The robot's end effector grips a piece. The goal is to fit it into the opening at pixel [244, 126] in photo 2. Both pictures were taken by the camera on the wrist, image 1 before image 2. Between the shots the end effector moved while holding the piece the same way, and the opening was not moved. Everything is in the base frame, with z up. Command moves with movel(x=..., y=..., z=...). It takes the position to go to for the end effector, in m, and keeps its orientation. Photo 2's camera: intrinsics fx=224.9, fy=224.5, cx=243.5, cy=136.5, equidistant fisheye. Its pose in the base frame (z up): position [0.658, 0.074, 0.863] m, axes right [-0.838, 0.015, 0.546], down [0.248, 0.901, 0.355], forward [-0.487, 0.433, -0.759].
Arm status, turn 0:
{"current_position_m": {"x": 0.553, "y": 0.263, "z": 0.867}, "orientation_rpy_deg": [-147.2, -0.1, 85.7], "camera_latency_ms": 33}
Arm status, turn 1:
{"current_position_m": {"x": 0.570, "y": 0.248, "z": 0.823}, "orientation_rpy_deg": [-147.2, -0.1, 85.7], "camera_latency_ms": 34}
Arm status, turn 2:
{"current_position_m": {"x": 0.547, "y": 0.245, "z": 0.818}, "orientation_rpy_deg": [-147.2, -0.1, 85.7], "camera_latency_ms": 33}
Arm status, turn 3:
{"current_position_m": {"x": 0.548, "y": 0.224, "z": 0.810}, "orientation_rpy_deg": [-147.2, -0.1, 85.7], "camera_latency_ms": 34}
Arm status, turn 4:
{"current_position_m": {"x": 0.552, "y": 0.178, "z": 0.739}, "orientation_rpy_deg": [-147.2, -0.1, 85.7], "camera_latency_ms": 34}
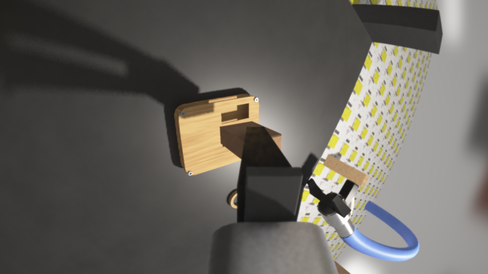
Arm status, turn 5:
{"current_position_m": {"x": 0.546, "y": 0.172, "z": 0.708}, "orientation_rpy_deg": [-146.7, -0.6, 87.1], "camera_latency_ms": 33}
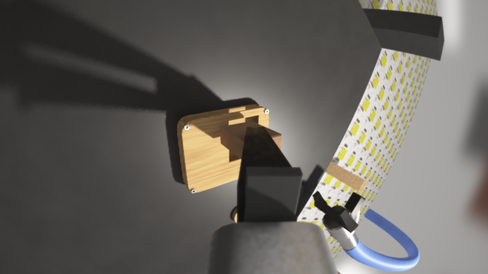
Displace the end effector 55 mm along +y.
movel(x=0.546, y=0.227, z=0.708)
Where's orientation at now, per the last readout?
[-146.7, -0.6, 87.1]
